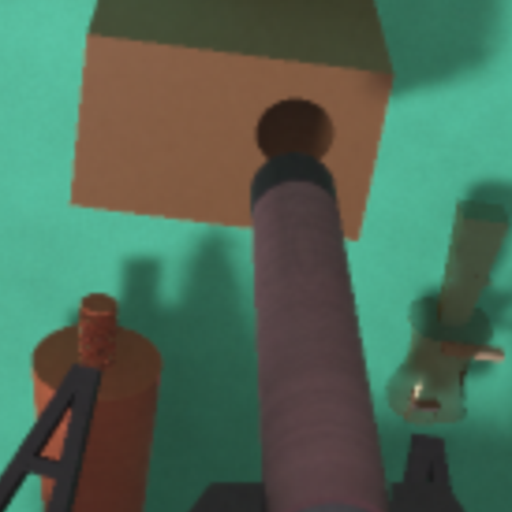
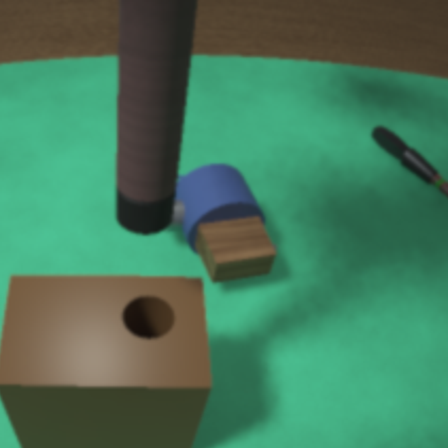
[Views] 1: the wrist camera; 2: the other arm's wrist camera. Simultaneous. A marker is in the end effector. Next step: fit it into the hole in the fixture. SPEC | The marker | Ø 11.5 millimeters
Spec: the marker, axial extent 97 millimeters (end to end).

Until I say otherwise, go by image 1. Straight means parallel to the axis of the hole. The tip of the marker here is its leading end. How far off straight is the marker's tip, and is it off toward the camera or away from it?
2°, away from the camera
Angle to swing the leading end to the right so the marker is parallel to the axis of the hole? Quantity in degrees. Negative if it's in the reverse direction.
1
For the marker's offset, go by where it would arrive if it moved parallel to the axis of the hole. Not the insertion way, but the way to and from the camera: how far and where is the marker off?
5.6 mm too close to the camera
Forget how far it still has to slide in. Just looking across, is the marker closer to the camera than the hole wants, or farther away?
closer
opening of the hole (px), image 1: (294, 133)
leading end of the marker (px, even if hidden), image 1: (292, 187)
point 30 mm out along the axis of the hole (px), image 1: (302, 232)
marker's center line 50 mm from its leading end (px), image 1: (315, 406)
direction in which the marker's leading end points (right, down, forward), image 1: [-0.01, -0.31, 0.95]
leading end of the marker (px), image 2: (144, 218)
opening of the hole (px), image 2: (148, 316)
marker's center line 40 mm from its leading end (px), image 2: (156, 34)
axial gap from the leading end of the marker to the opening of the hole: 27.1 mm
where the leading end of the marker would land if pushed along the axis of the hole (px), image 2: (139, 298)
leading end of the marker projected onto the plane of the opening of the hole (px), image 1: (286, 102)
